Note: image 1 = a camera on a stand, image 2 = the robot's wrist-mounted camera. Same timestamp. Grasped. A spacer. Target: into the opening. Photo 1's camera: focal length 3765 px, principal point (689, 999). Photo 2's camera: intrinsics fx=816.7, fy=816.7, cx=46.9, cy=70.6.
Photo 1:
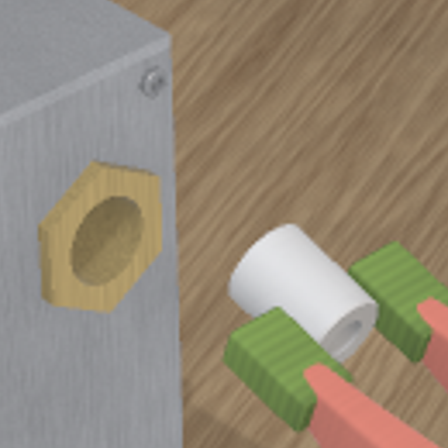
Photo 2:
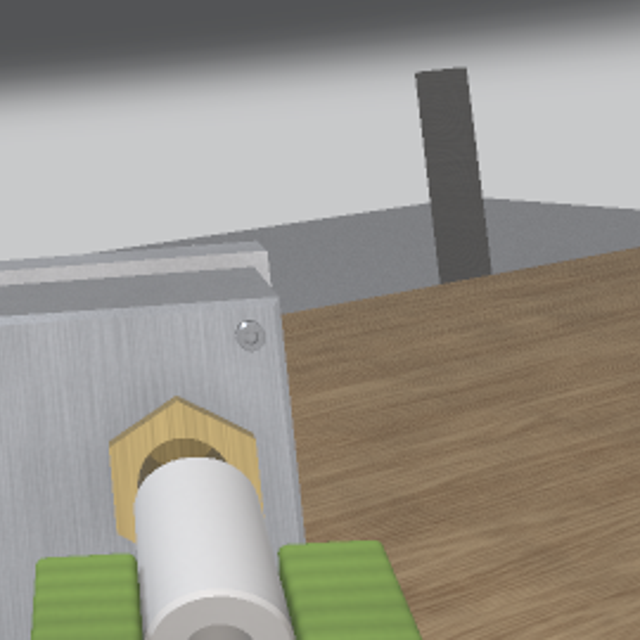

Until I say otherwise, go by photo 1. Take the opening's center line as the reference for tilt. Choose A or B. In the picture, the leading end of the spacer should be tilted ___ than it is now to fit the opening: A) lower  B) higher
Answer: A
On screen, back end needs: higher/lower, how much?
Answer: Higher, 12.6°
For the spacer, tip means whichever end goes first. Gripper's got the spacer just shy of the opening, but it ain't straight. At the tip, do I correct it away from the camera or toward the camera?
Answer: Away
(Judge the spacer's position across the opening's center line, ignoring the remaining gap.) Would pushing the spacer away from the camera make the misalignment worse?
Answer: No
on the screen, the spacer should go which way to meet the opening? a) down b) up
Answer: a
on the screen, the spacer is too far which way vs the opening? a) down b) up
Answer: b
